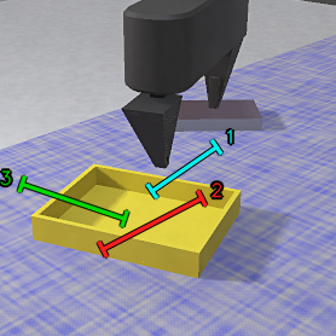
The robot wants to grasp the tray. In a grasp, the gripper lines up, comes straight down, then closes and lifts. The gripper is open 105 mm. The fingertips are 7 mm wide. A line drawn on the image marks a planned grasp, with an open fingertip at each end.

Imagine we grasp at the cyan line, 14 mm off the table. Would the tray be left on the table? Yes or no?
No
